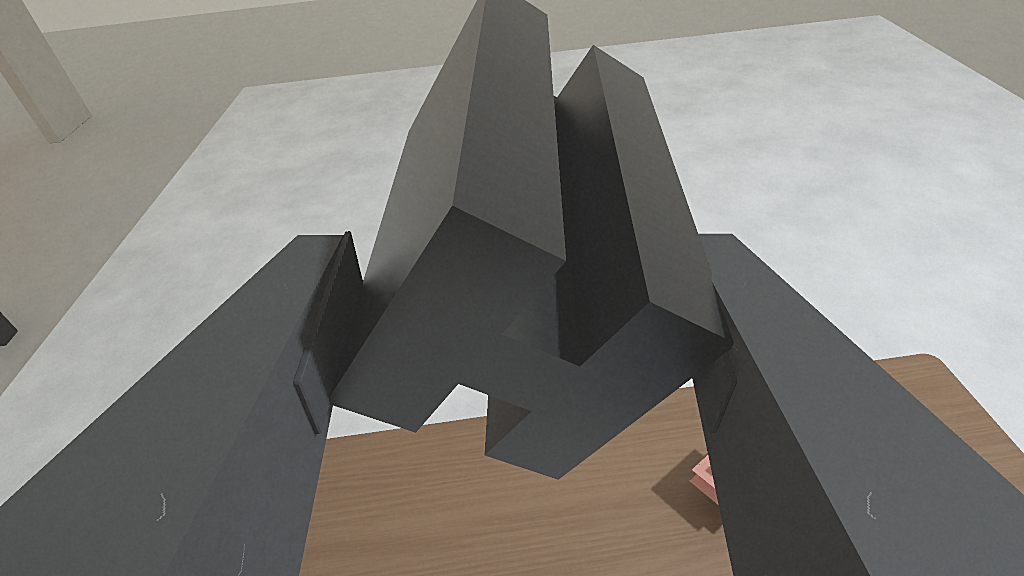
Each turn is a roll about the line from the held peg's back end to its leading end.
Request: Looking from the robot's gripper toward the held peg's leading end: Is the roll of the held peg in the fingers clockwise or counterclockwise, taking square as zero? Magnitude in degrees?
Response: clockwise, 31 degrees
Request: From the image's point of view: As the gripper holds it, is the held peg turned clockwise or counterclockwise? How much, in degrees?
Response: clockwise, 31 degrees
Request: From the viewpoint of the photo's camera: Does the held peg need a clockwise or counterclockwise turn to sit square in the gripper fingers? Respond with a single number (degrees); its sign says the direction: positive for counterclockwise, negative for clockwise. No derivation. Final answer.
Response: 31
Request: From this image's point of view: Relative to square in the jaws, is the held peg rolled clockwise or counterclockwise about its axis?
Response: clockwise
